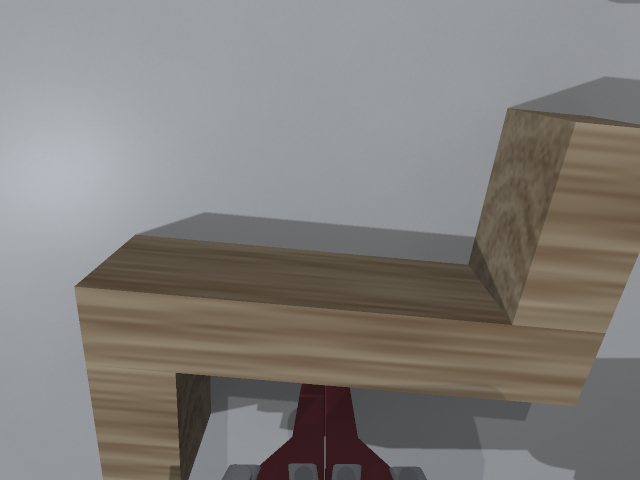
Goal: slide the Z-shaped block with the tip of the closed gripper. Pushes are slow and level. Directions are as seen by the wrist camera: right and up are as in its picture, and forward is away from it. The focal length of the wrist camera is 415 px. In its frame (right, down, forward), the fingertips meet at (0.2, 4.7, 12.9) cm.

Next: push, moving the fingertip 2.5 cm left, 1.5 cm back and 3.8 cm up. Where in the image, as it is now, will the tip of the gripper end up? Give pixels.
(236, 269)

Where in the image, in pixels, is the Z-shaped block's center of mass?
(336, 313)

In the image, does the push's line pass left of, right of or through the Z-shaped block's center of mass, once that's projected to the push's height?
Left of it

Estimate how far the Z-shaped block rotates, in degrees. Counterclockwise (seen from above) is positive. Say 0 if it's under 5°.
-18
